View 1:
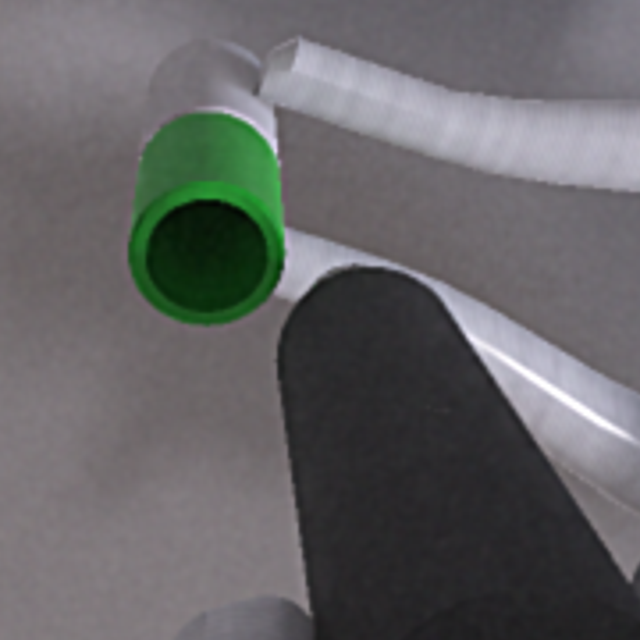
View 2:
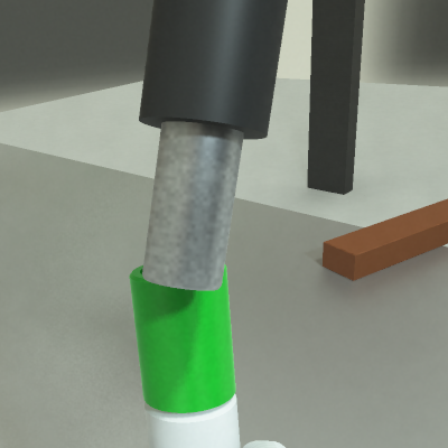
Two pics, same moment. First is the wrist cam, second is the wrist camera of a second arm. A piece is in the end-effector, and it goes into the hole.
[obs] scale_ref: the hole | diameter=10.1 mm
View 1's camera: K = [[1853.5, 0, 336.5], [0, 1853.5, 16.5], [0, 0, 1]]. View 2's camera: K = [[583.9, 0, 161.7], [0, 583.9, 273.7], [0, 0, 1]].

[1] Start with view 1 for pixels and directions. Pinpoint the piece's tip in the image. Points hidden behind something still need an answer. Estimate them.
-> (353, 316)
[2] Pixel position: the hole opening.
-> (206, 256)
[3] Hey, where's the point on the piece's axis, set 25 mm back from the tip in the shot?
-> (379, 384)
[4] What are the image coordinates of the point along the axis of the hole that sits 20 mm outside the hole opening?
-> (204, 367)
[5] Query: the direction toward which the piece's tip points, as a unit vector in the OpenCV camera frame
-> [-0.06, -0.03, 1.00]
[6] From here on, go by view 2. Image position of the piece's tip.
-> (181, 282)
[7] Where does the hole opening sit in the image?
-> (177, 267)
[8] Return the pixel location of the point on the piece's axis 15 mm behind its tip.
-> (200, 145)
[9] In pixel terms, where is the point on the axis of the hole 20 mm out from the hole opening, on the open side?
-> (162, 112)
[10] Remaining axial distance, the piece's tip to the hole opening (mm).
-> 1.2 mm
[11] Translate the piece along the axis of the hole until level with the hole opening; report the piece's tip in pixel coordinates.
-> (182, 293)
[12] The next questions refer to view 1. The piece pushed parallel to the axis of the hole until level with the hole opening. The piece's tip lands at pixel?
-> (352, 310)
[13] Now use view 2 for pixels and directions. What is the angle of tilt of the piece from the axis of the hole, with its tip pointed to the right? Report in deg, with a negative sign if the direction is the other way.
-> -13.1
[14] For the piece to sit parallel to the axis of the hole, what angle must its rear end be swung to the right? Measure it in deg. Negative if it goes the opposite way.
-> -13.1
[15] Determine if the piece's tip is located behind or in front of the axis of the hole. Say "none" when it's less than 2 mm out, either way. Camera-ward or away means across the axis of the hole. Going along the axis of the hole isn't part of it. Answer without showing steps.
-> In front
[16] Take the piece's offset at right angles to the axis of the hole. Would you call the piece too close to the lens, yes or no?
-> Yes
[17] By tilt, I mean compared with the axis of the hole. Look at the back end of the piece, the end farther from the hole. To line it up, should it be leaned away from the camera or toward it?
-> Toward it
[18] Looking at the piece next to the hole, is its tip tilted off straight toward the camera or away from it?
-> Its tip is tilted off toward the camera.
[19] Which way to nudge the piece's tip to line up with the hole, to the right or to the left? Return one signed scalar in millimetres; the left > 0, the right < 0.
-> 0.3
